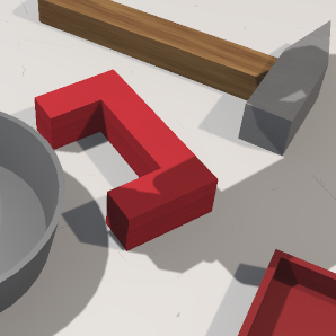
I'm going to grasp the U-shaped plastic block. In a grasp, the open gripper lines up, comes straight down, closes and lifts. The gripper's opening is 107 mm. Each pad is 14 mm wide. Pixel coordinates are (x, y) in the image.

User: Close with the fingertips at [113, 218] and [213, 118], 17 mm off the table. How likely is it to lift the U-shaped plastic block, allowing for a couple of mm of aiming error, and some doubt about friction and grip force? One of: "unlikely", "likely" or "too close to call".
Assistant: too close to call
